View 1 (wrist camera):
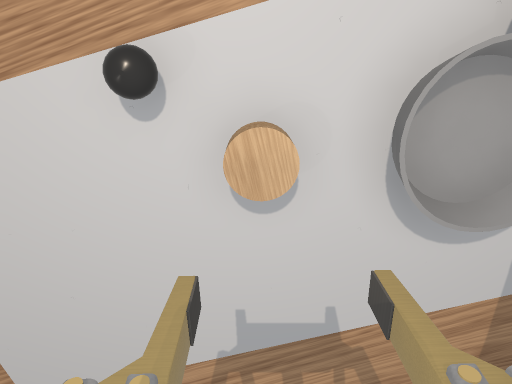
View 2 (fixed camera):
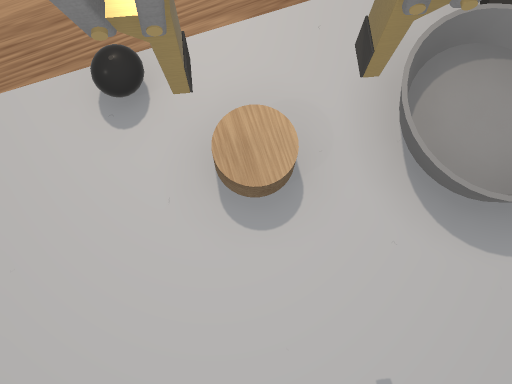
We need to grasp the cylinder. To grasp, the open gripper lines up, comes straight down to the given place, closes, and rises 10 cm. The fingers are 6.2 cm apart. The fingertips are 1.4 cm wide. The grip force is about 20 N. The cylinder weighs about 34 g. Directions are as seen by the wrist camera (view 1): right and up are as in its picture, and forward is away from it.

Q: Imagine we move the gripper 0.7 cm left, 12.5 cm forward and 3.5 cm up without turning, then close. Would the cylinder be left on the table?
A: Yes

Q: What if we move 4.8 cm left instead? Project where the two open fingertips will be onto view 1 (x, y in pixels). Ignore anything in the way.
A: [69, 291] and [239, 286]

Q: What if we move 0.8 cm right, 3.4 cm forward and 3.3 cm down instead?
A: [229, 338] and [361, 334]

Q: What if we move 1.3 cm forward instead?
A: [205, 282] and [358, 277]

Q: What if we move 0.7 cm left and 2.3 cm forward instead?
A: [193, 275] and [334, 271]
